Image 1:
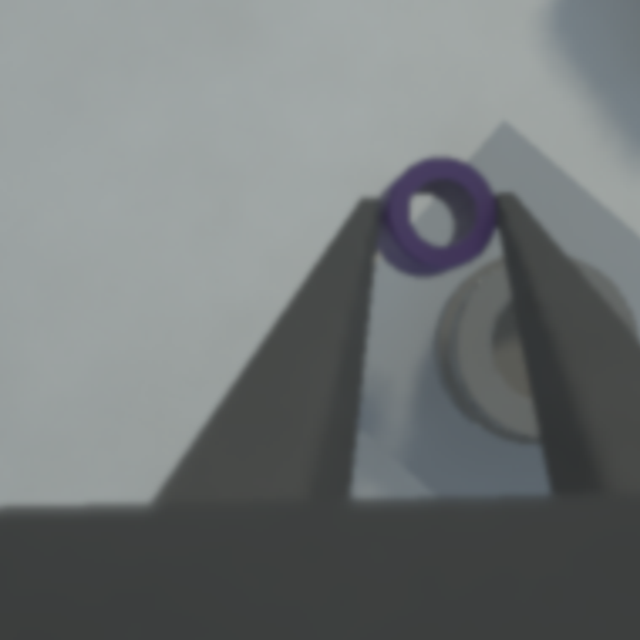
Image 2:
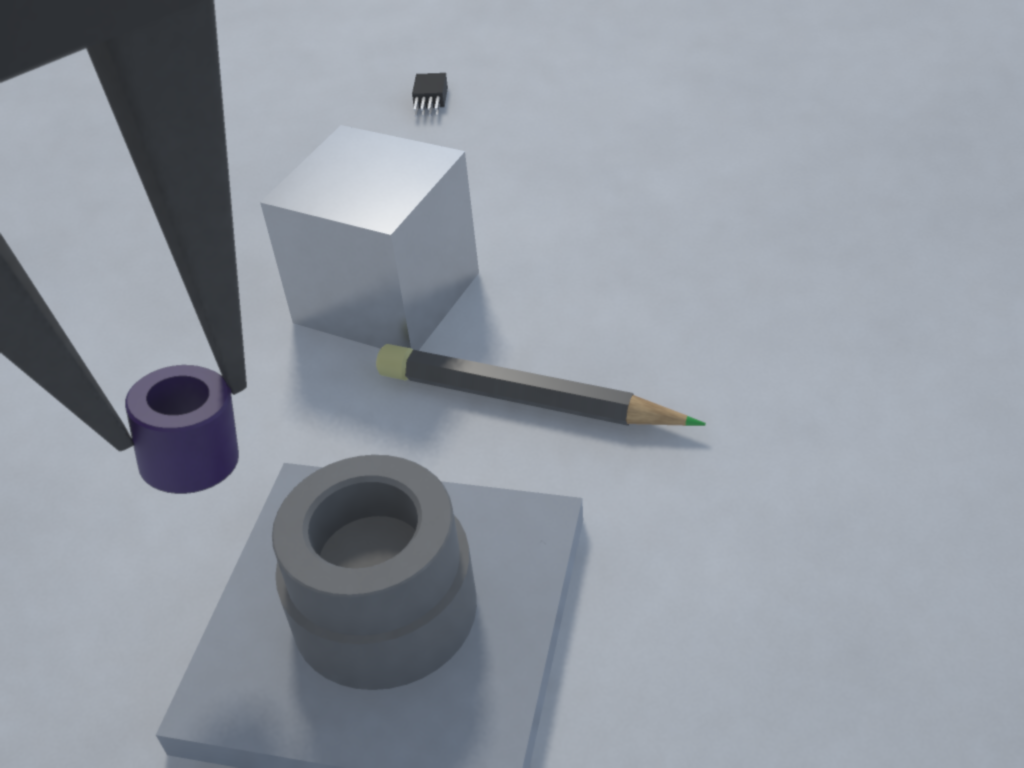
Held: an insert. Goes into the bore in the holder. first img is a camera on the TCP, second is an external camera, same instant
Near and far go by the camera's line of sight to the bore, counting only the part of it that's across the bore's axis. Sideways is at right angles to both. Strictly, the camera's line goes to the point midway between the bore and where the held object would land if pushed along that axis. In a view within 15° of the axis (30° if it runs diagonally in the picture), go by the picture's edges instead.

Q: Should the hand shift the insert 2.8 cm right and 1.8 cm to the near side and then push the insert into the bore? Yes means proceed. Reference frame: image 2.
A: No. Tilt the insert's back end 8° left, pivoting on its leading end. Then make that move, and slide it straight in.
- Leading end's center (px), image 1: [422, 225]
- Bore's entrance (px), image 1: [548, 345]
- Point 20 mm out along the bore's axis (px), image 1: [570, 343]
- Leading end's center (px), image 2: [188, 458]
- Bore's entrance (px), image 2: [362, 520]
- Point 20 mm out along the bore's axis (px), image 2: [345, 453]
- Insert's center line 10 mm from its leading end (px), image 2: [182, 421]
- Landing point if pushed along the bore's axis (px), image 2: [206, 503]
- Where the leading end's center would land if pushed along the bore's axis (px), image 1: [417, 235]
